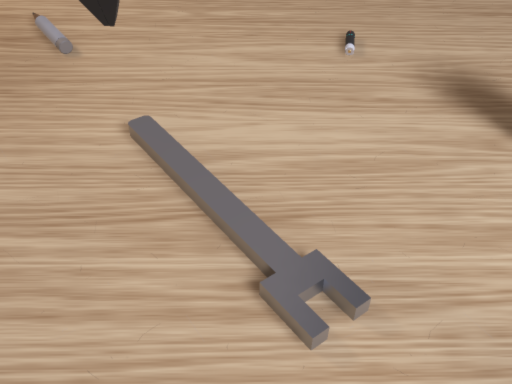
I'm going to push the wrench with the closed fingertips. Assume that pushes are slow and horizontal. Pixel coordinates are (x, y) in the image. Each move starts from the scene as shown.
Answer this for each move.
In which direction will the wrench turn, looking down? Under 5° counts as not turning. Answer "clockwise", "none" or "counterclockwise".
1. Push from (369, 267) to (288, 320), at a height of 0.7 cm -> clockwise
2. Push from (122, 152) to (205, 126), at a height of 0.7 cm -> clockwise
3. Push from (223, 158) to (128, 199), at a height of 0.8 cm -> counterclockwise
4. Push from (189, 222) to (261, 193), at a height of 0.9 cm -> clockwise
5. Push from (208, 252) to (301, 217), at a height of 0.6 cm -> counterclockwise
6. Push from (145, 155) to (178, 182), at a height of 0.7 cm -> none
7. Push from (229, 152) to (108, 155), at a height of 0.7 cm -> counterclockwise
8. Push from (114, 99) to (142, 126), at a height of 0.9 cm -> none
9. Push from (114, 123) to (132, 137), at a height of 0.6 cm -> none
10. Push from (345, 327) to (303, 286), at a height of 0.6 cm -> none
